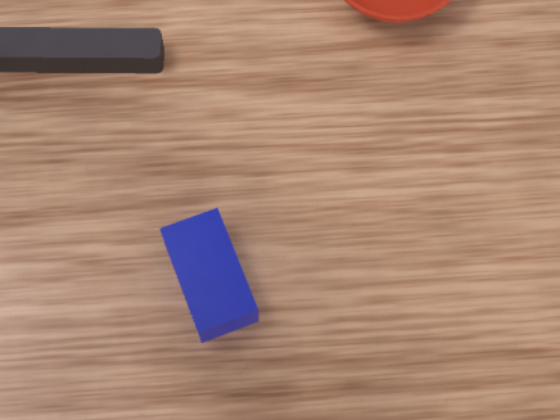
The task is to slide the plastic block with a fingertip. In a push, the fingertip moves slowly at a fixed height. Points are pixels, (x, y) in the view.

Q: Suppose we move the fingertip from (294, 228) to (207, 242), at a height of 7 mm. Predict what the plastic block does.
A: It slides, and turns counterclockwise by about 25° (seen from above).
